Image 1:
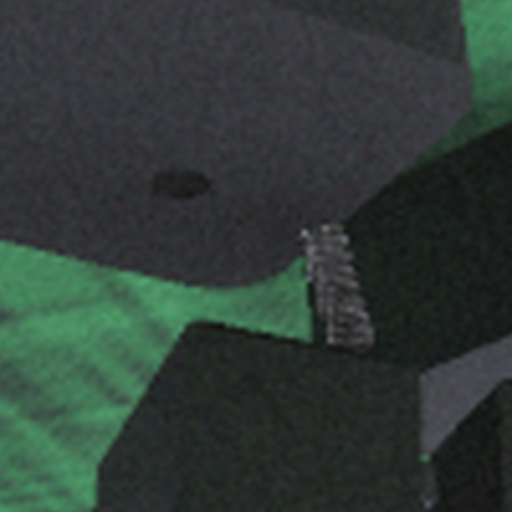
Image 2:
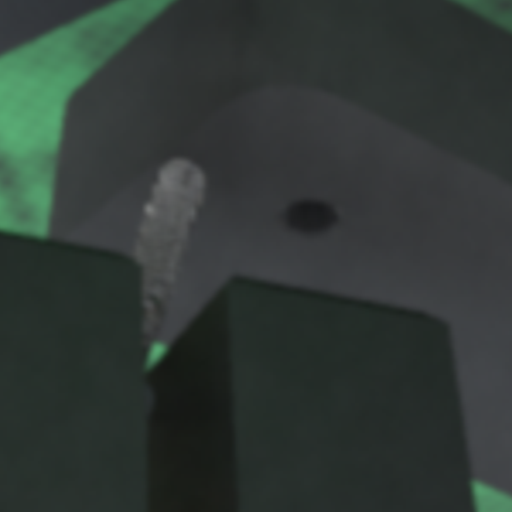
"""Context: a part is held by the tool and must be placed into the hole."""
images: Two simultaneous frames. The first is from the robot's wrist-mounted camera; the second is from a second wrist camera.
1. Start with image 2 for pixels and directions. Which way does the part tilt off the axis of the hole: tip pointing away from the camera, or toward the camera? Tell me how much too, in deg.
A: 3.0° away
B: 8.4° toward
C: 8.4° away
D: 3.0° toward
C
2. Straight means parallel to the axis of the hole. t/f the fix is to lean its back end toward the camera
false
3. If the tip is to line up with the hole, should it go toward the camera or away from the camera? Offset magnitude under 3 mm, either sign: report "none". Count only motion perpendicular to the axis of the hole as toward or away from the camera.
away
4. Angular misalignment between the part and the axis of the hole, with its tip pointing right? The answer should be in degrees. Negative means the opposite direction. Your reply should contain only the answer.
10.6
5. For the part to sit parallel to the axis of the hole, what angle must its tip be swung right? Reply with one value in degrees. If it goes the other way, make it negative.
-10.6
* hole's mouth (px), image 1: (180, 188)
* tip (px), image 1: (320, 232)
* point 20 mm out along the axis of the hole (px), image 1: (192, 489)
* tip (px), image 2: (183, 176)
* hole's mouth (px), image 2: (310, 219)
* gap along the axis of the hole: 0.0009 m
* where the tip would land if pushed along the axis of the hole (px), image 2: (184, 164)
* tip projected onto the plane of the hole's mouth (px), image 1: (318, 220)
